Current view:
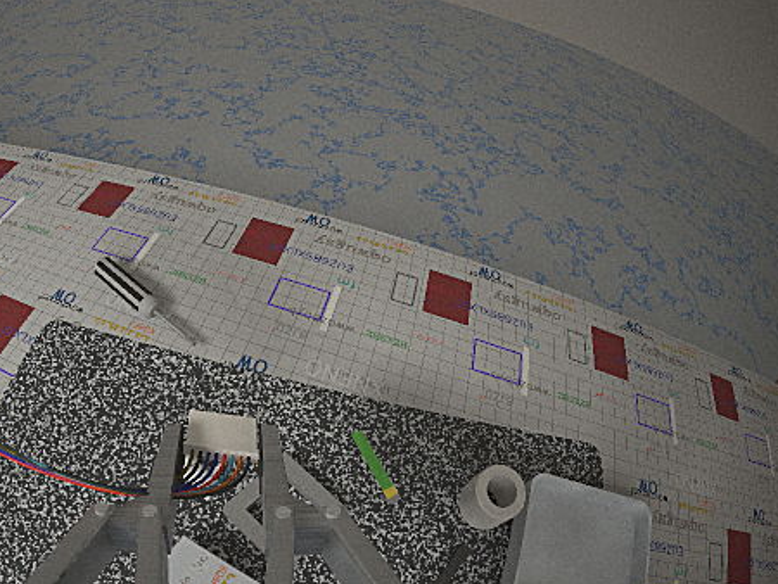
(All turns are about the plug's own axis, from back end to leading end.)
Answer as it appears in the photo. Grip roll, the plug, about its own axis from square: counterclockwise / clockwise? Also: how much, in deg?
Clockwise, 9°
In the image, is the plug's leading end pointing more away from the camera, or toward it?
Away
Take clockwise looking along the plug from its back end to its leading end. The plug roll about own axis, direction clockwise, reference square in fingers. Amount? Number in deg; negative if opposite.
9
